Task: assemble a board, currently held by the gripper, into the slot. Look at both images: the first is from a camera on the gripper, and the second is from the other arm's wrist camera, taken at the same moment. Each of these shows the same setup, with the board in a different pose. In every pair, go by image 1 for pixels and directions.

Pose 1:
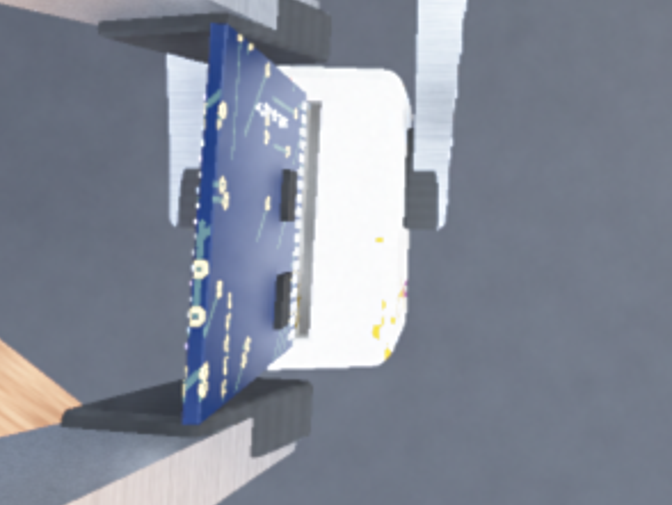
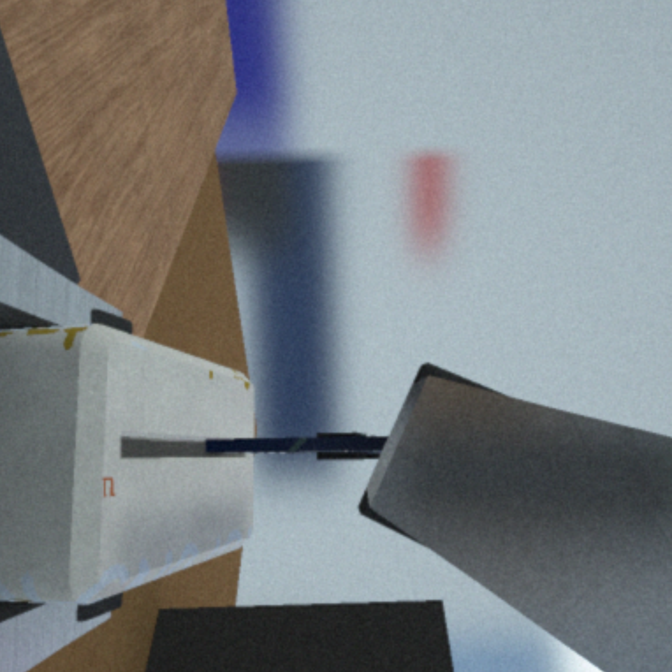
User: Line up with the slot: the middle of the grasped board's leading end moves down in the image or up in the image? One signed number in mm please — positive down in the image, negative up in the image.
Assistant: 0
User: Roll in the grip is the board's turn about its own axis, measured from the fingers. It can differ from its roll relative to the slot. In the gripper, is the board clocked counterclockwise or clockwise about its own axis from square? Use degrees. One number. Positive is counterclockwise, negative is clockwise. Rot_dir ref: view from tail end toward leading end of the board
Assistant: 0.0
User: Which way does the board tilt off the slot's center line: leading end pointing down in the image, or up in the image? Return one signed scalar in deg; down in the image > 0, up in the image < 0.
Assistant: 0.0
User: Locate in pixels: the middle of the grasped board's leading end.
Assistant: [295, 217]

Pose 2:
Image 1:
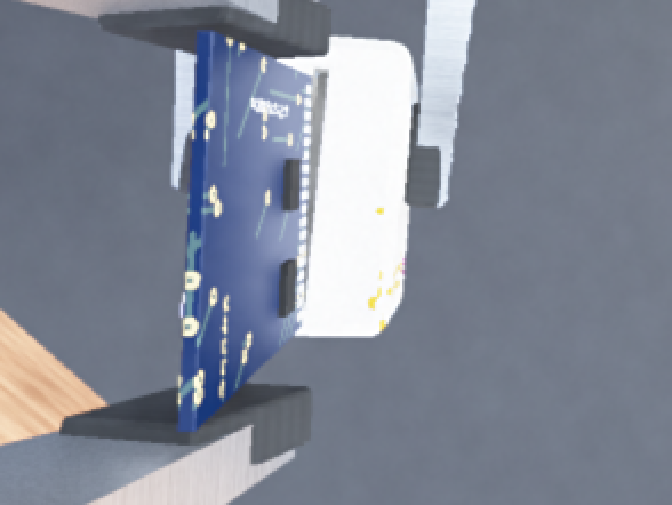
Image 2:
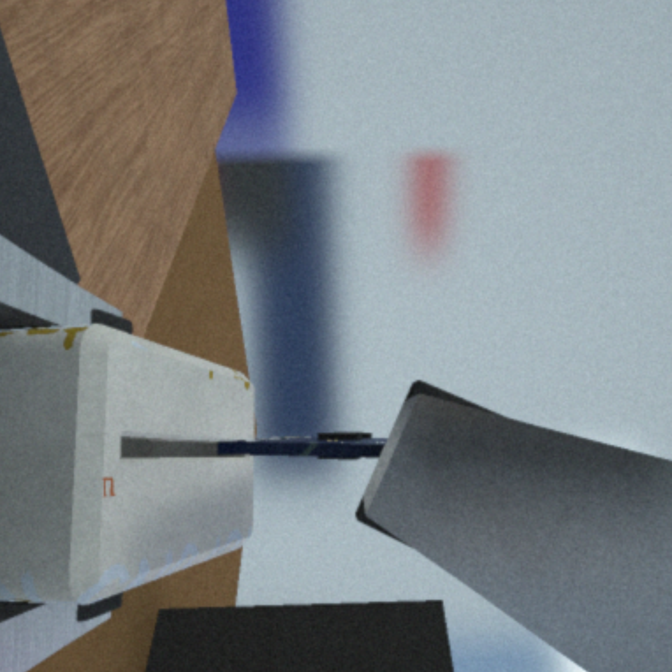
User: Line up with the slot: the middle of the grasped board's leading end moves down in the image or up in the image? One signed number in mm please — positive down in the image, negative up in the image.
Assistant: -3
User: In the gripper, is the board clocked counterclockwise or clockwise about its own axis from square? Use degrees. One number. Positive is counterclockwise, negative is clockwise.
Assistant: -0.1
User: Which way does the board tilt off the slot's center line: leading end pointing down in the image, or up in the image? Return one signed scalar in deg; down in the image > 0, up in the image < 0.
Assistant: -4.6
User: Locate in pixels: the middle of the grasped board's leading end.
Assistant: [301, 199]

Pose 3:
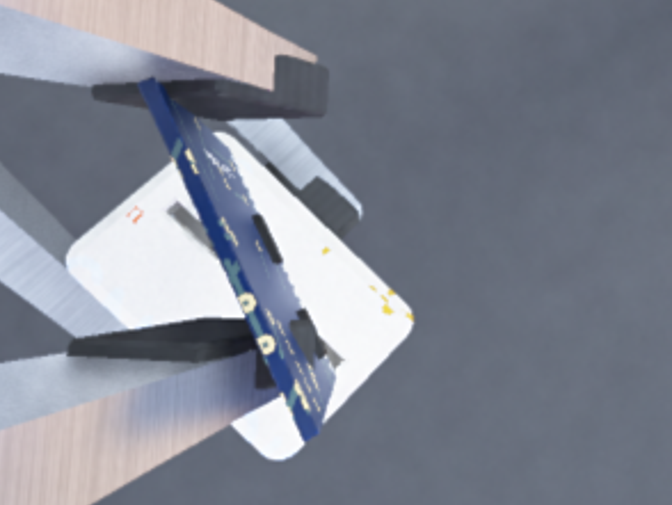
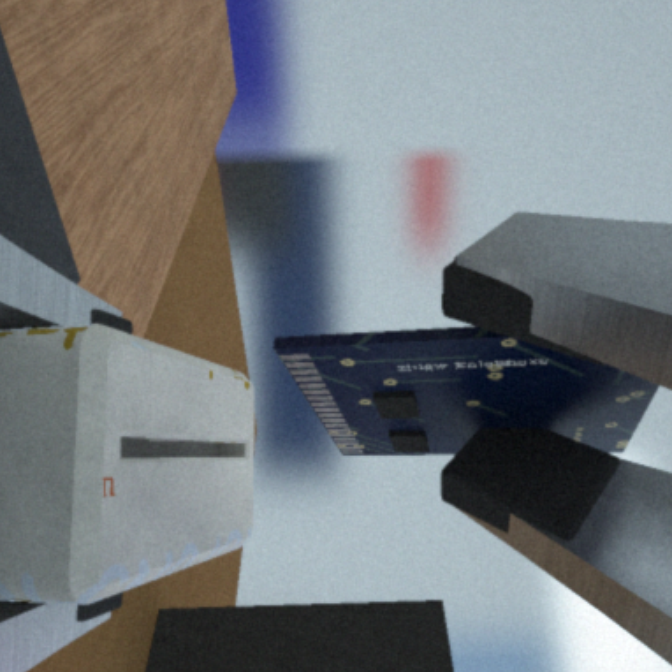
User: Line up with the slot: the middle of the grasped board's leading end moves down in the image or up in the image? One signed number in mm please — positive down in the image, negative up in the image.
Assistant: 3
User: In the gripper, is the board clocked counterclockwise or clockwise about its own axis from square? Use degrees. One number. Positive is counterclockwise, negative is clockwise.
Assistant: 26.7
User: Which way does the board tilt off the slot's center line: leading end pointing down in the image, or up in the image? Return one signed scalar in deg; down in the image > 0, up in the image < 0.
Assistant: 0.0
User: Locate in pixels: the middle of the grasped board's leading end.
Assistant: [277, 264]

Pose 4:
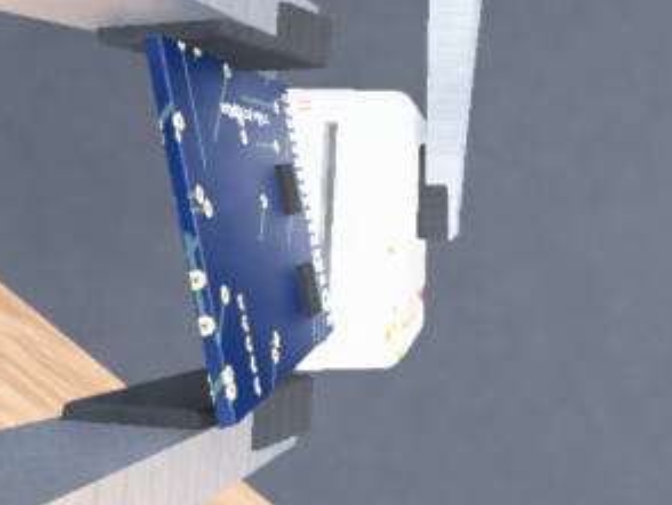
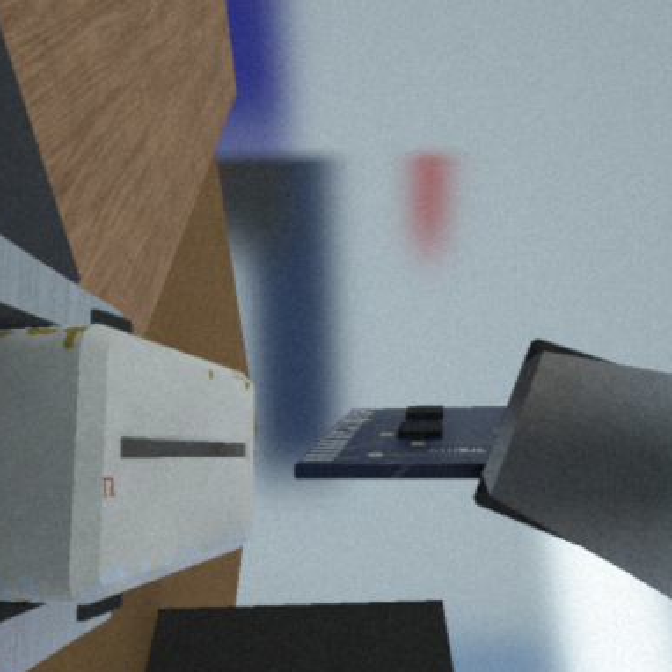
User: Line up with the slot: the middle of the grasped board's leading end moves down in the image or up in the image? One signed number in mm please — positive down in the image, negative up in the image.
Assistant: 4
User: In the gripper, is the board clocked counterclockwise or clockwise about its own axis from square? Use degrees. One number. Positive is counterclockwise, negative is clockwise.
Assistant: 13.2
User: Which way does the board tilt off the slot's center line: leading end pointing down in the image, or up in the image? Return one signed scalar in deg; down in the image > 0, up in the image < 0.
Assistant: -2.9
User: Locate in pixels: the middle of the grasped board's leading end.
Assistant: [305, 207]

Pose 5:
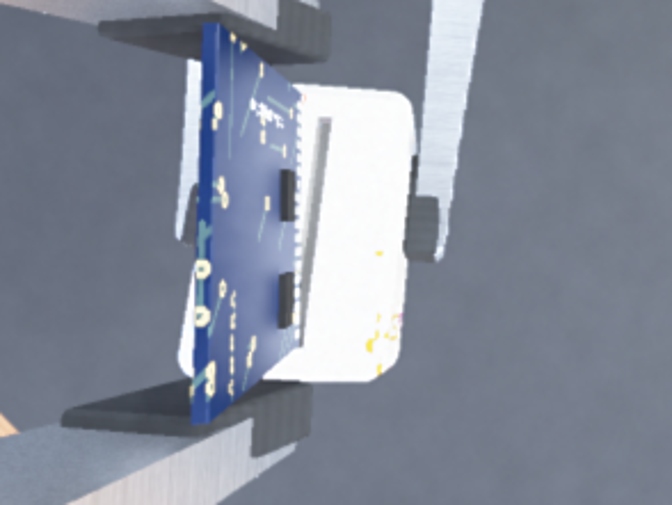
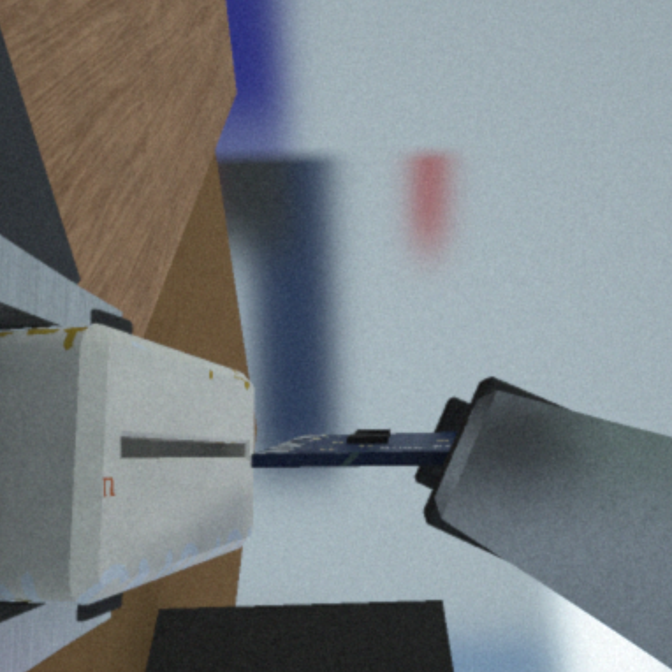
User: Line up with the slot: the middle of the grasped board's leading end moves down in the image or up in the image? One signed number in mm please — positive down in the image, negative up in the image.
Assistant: 0
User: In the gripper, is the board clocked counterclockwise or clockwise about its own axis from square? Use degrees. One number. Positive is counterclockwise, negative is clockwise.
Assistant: 2.3
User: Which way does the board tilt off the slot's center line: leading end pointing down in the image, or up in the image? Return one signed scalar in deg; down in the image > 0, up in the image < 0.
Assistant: -7.6
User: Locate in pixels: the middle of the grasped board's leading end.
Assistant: [295, 217]
